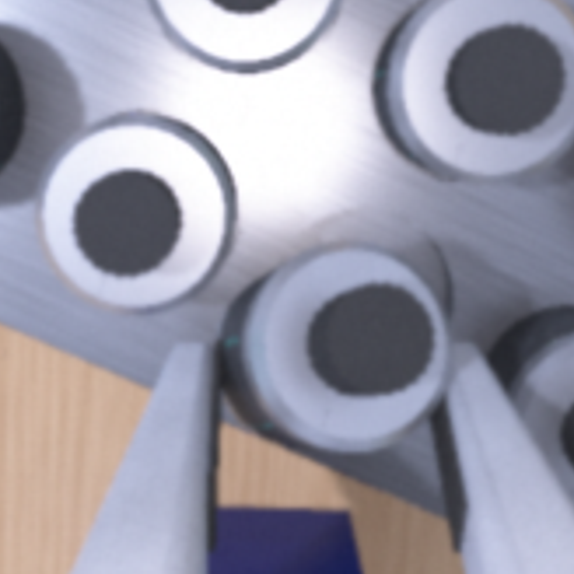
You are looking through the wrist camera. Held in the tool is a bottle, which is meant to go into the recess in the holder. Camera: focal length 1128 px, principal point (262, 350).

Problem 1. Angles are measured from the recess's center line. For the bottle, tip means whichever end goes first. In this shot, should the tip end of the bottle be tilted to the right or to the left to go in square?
It should be tilted to the right.

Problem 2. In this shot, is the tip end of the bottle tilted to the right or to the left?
It's tilted to the left.

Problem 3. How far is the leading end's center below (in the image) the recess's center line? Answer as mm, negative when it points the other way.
10

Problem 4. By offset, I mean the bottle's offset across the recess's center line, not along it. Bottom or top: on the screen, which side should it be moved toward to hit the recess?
top

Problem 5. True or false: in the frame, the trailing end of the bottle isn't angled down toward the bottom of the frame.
True

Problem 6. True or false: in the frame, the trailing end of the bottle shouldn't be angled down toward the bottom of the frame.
False

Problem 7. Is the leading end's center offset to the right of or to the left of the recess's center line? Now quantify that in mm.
left, 12 mm

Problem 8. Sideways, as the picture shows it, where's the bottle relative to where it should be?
Too far left
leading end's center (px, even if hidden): (299, 358)
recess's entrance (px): (361, 300)
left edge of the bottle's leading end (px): (221, 357)
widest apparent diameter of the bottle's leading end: 158 px
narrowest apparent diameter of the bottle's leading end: 152 px
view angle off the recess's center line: 11 degrees
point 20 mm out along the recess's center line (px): (371, 319)
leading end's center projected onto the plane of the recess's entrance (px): (298, 348)
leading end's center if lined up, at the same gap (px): (365, 308)
